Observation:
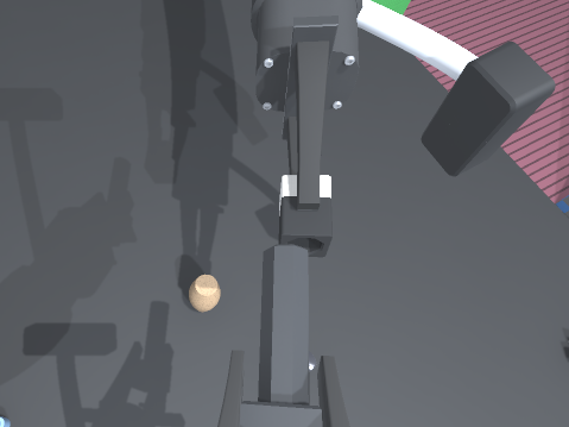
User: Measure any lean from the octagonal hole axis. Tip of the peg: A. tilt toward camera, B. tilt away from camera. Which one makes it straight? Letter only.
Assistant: B
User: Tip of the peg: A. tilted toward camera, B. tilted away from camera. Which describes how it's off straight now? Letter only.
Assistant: A
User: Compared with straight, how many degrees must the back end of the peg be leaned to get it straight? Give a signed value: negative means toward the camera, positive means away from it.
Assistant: -2°
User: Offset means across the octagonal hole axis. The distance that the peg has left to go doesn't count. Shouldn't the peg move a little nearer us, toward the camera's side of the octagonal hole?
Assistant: No
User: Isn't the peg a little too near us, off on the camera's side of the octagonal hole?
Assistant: Yes
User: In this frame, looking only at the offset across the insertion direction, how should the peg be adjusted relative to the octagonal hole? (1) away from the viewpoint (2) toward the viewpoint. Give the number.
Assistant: 1
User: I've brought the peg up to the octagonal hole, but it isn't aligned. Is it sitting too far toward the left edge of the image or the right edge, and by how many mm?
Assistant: The left edge, 7.5 mm
